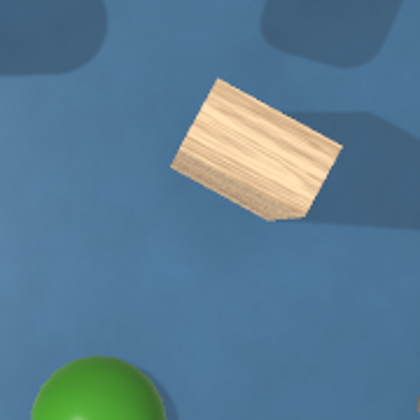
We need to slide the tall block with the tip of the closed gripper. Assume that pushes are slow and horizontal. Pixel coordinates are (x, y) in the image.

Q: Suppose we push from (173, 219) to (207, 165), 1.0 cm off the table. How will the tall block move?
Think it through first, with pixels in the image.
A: In the image, it goes mostly up.
The center of mass is at (245, 158). Projected to the push's height, it's at (235, 165).
The push's line passes left of the center of mass.
Pushing up, left of the center of mass, turns it clockwise.
Answer: It slides, and turns clockwise by about 30° (seen from above).
